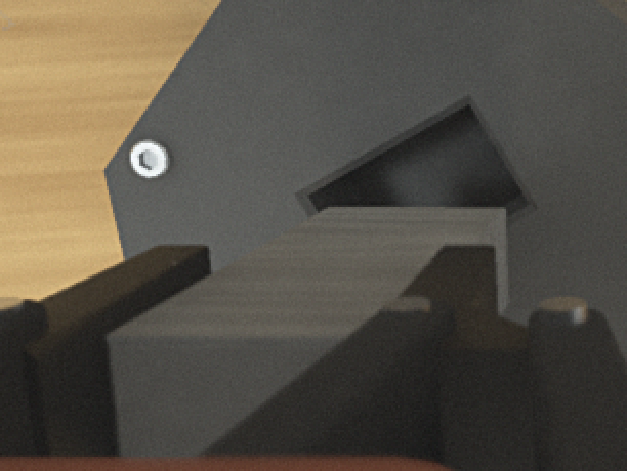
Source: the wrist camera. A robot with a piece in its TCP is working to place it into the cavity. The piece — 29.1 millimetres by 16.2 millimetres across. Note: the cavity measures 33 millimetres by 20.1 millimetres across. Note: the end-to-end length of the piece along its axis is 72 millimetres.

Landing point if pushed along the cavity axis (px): [433, 241]
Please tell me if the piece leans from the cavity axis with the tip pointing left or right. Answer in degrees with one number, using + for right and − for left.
1
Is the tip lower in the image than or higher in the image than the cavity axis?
Lower
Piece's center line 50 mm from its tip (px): [316, 348]
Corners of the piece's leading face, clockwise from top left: [336, 211], [501, 211], [504, 296], [341, 295]
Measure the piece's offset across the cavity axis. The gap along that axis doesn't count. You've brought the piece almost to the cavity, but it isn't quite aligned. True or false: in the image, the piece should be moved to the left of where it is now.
True
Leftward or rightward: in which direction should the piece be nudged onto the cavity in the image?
Leftward
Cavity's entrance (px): [416, 201]
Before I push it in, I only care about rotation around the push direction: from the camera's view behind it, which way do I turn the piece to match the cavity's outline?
Counterclockwise
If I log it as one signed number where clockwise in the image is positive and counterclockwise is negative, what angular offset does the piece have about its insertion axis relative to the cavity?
29°
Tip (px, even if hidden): [420, 254]
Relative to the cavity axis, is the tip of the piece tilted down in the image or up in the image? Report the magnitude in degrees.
Down, 1 deg
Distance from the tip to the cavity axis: 7.5 mm
